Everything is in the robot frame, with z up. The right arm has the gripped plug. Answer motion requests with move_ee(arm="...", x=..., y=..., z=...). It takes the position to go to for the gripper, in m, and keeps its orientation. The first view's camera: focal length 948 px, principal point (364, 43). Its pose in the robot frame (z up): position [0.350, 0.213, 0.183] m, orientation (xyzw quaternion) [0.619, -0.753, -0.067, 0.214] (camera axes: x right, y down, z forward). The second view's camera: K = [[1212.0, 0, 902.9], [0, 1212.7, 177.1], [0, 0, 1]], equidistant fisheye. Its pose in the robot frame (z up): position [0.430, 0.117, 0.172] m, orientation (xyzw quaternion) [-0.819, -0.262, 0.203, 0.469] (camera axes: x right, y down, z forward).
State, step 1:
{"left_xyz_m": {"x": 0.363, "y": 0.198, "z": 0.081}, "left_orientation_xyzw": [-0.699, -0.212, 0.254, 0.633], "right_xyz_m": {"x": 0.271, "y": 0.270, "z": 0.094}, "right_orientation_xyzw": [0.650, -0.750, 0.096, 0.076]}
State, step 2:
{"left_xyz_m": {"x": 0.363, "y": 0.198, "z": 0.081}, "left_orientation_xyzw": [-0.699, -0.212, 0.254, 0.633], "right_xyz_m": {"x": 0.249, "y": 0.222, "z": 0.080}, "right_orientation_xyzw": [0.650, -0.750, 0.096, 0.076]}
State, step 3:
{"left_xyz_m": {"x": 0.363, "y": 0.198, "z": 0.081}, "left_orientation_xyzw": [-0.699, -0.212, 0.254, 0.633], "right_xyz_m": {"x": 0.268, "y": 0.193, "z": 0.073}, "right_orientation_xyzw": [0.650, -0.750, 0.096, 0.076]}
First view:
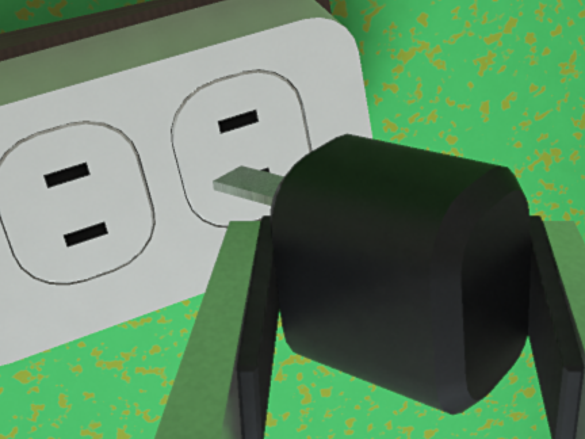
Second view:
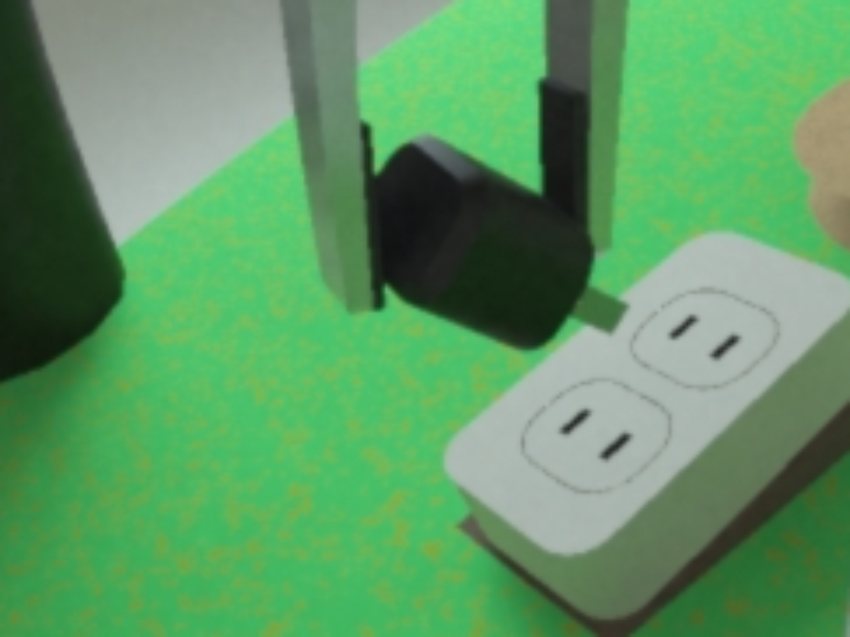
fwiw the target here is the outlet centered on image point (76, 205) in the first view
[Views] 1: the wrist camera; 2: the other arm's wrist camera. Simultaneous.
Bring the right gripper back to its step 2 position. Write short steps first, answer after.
Now at {"x": 0.268, "y": 0.193, "z": 0.073}
Move by {"x": -0.019, "y": 0.029, "z": 0.007}
x: 0.268 - 0.019 = 0.249
y: 0.193 + 0.029 = 0.222
z: 0.073 + 0.007 = 0.080
Answer: move_ee(arm="right", x=0.249, y=0.222, z=0.080)
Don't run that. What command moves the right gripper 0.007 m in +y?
move_ee(arm="right", x=0.268, y=0.200, z=0.073)
